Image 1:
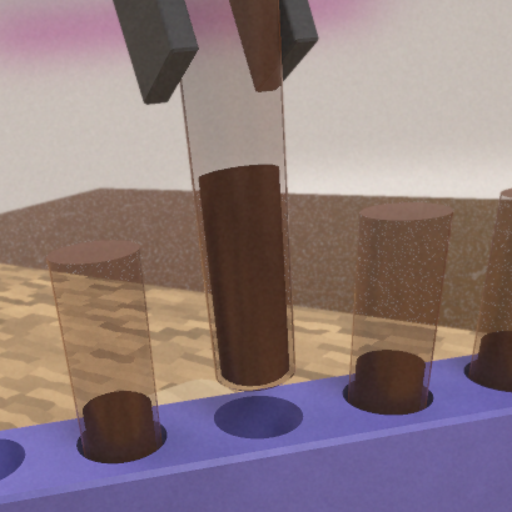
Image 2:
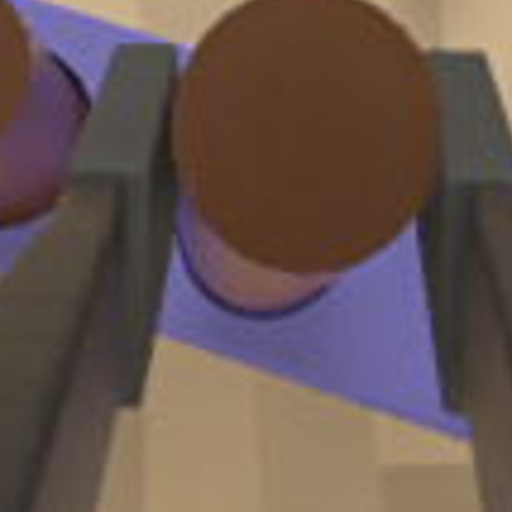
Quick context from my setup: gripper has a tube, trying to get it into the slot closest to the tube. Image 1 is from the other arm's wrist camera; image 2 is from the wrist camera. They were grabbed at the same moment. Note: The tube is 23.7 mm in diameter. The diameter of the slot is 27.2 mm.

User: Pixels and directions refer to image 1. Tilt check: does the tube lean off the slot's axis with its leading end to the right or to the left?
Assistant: Right
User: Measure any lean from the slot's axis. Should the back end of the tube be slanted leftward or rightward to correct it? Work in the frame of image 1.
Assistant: It should be slanted rightward.
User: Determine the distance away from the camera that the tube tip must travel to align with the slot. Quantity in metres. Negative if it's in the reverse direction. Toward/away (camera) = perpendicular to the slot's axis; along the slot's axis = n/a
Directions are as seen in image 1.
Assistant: -0.0007
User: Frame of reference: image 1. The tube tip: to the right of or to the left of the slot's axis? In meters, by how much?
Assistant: Left, 0.0005 m
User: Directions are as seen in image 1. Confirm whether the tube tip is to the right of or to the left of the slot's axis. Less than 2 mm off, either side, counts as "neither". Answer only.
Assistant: neither
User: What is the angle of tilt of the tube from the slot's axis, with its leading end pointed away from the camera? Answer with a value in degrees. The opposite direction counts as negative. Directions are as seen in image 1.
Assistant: 1
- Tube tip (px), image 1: x=255, y=374
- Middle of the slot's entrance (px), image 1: x=258, y=416
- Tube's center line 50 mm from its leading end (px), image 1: x=240, y=198
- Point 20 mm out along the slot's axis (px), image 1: x=256, y=355
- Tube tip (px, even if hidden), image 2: x=263, y=218
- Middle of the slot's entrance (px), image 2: x=264, y=220
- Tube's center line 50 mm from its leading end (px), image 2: x=279, y=182
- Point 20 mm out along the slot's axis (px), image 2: x=262, y=206
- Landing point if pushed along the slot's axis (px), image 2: x=264, y=226
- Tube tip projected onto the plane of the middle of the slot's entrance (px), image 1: x=256, y=414
